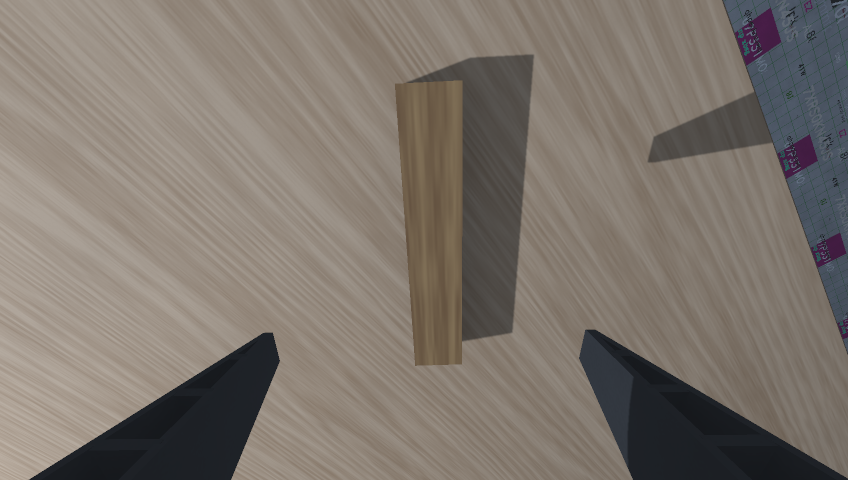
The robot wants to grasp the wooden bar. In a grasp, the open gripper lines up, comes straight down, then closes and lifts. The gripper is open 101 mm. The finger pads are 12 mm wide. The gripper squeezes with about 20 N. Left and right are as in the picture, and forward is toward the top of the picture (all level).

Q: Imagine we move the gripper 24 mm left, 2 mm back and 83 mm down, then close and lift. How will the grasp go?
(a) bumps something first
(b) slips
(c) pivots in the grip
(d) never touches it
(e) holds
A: e

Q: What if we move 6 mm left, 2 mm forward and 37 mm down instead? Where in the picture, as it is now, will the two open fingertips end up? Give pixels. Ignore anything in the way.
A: (297, 283) and (531, 281)

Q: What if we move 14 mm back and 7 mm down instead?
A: (291, 363) and (565, 360)
